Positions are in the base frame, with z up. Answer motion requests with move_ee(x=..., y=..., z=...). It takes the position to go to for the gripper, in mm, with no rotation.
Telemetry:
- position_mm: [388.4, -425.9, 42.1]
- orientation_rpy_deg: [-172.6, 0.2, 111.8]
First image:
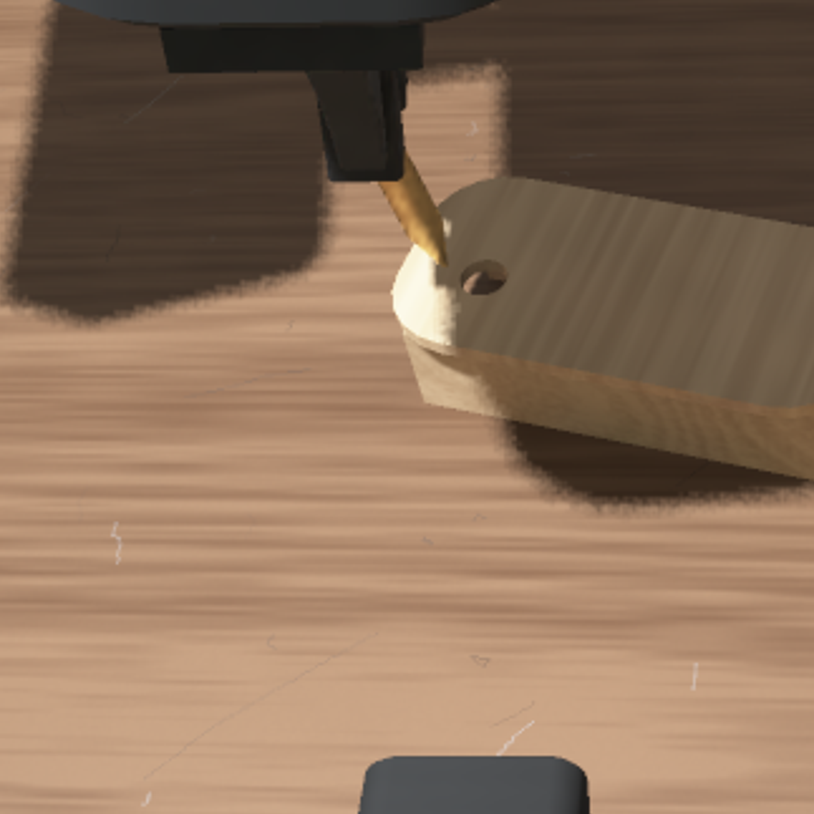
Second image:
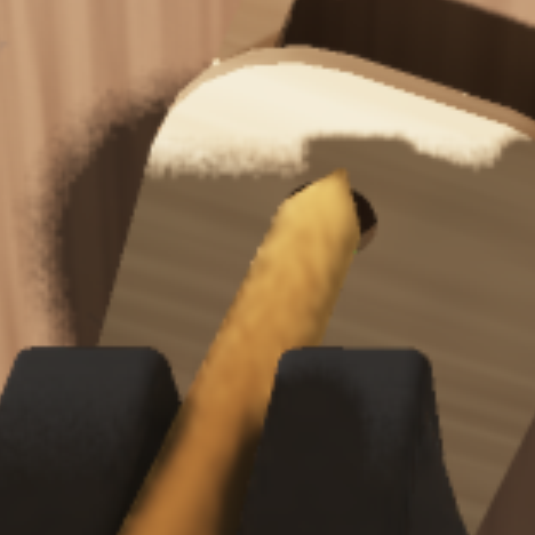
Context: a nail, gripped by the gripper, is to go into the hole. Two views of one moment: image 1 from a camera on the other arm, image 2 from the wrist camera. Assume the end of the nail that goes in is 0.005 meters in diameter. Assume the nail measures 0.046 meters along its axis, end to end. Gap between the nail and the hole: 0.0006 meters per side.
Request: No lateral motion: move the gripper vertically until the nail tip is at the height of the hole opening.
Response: move_ee(x=388.4, y=-425.9, z=40.7)
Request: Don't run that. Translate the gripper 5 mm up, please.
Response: move_ee(x=388.4, y=-425.9, z=47.1)
